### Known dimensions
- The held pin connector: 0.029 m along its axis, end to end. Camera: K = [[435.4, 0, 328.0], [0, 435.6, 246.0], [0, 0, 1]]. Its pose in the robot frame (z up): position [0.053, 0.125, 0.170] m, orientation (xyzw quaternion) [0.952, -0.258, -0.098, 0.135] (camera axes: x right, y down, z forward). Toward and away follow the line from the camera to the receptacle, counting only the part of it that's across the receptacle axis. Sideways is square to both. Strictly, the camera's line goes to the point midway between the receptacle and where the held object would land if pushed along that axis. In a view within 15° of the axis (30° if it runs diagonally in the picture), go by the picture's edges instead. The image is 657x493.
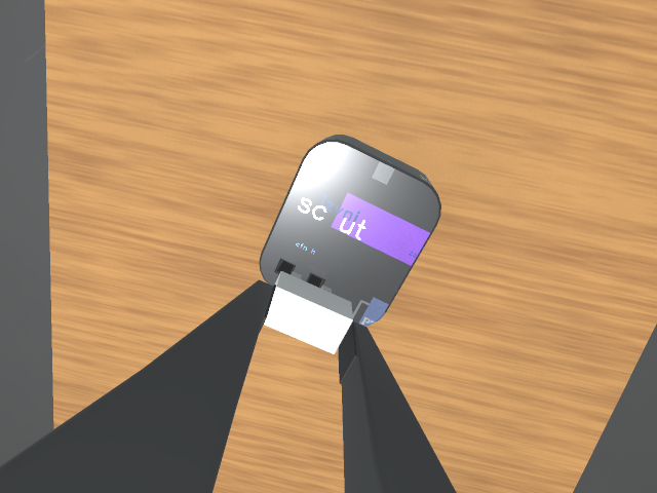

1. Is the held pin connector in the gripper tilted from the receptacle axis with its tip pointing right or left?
Left
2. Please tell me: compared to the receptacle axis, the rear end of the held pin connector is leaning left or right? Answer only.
Right
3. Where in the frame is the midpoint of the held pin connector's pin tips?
(310, 284)
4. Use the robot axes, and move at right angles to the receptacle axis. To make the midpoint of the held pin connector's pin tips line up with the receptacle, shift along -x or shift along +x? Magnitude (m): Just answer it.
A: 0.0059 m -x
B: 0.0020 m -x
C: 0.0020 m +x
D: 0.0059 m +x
B
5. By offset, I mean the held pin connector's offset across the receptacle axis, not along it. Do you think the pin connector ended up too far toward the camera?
No
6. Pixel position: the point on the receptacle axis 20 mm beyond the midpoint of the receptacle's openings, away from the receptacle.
(288, 299)
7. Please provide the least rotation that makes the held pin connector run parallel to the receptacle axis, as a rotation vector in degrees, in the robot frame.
[-3, -6, 0]
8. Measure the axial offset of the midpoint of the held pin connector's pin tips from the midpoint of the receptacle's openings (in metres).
0.0010 m
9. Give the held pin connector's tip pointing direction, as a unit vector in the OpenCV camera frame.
[0.00, -0.30, 0.95]
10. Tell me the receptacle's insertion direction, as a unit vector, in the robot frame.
[0.00, 0.00, -1.00]
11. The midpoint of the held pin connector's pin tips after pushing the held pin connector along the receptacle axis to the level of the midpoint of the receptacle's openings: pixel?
(310, 283)
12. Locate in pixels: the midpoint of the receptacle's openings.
(299, 276)
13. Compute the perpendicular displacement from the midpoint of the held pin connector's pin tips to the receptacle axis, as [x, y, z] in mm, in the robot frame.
[-2.0, 4.3, 0.0]
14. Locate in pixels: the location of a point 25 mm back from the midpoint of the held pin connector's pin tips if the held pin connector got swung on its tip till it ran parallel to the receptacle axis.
(297, 316)
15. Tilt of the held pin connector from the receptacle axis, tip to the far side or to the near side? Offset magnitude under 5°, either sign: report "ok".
ok
